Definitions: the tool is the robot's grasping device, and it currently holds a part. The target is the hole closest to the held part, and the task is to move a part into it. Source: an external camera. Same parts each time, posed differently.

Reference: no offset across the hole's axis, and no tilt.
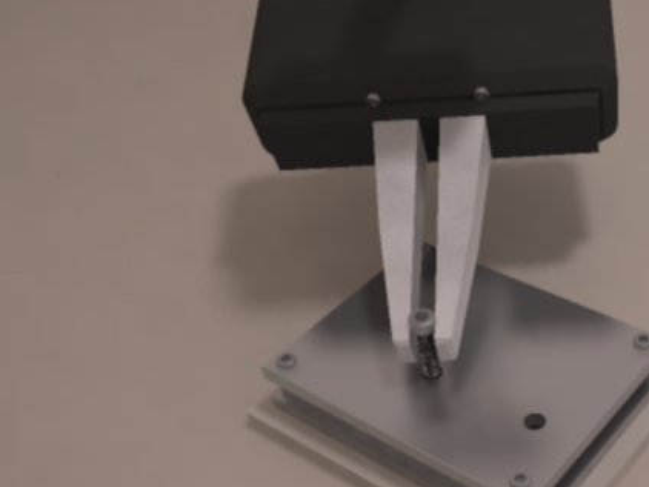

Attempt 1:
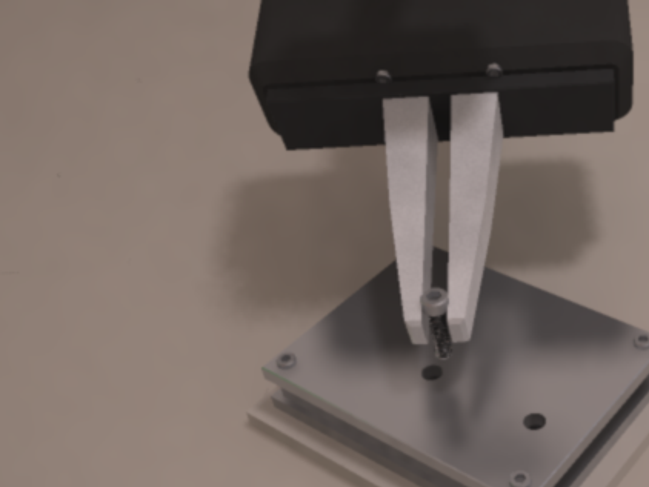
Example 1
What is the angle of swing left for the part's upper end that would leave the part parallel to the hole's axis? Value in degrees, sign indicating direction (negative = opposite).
0
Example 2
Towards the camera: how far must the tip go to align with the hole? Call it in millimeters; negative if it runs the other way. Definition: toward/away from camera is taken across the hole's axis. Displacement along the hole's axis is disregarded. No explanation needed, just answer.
-3
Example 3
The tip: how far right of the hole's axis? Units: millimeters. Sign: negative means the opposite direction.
+4
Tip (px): (443, 353)

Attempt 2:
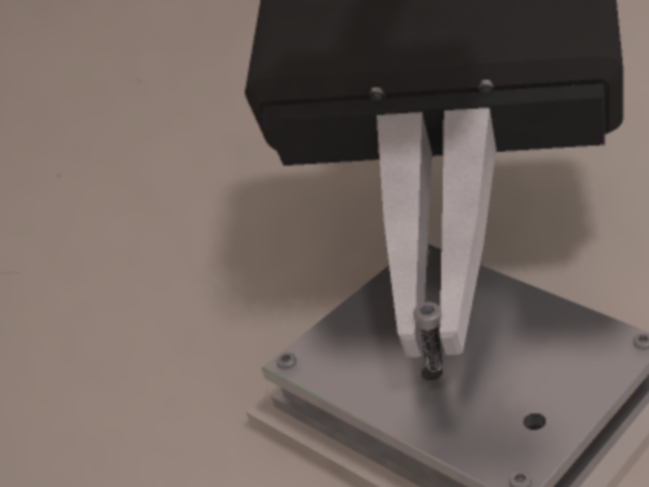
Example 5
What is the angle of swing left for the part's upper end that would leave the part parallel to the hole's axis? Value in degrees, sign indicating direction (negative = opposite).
+2
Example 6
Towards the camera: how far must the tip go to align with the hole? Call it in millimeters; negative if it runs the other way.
-1
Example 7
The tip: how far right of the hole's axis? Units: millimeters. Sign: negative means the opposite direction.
+1
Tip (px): (434, 365)

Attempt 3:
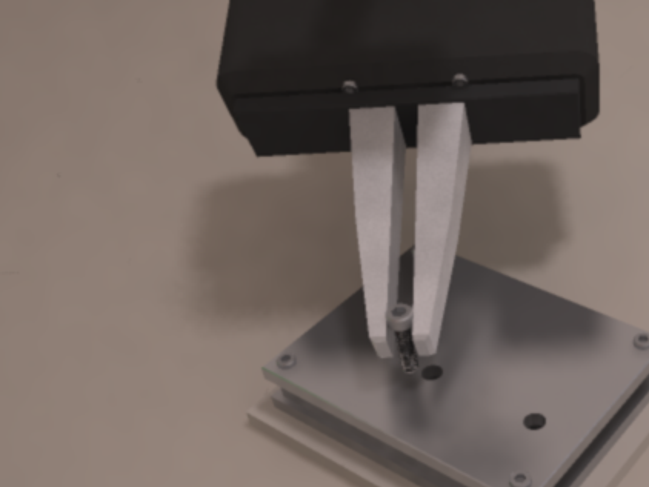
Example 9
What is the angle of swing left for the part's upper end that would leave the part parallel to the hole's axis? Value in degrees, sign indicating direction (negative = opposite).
0
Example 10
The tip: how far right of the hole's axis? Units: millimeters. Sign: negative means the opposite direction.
-6
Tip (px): (410, 367)

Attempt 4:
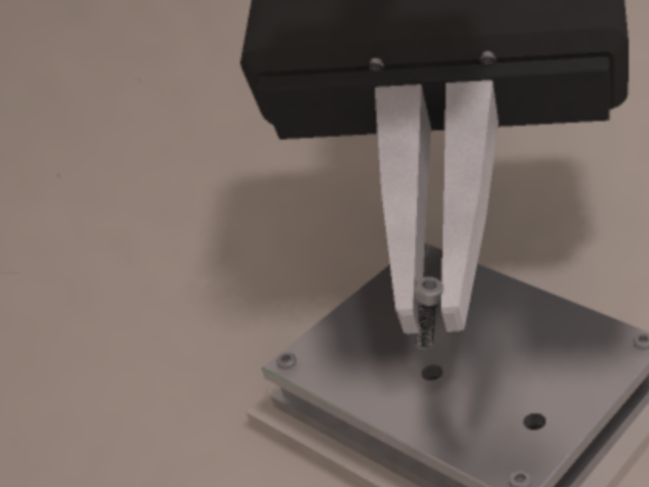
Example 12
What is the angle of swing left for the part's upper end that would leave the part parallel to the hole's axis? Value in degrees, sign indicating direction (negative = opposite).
+11
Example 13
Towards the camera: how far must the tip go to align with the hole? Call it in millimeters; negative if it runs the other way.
-2
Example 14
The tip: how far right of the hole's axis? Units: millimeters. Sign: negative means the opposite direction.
-1
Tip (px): (424, 343)

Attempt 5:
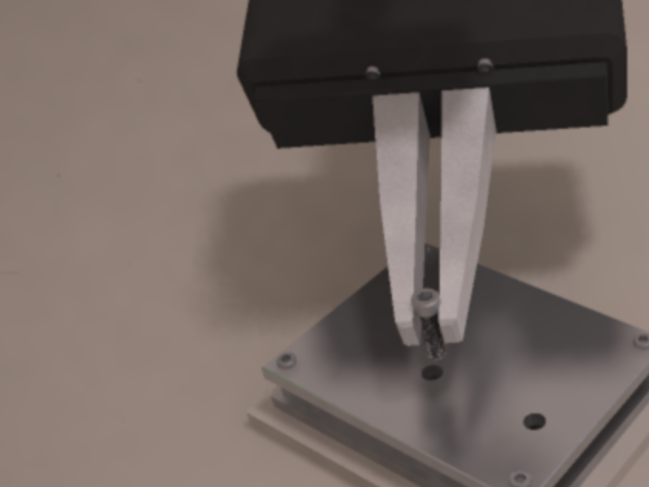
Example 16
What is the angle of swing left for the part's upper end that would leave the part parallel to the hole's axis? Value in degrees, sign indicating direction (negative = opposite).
-1
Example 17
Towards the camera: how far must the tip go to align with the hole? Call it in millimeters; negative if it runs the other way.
-5
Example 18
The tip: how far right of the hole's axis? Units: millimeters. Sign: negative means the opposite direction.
+2
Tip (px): (436, 354)

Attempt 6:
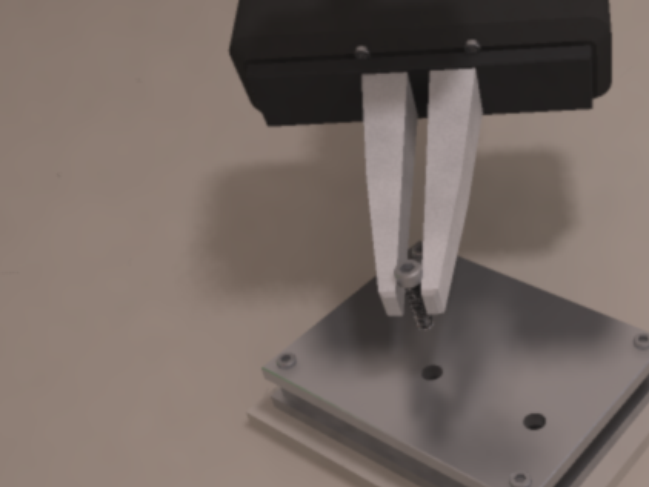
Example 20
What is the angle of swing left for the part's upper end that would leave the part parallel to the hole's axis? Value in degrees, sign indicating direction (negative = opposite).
-6
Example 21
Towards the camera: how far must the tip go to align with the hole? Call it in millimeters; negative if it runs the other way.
+5
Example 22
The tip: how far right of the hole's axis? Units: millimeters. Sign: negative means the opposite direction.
+1
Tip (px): (425, 324)

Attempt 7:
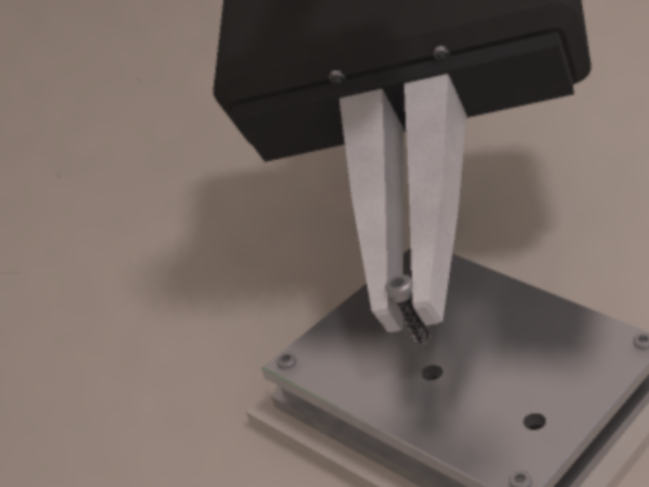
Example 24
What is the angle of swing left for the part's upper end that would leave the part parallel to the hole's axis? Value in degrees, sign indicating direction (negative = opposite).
-10
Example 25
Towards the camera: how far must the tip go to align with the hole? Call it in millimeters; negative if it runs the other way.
+4
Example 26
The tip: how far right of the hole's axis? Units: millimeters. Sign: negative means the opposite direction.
-1
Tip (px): (422, 339)
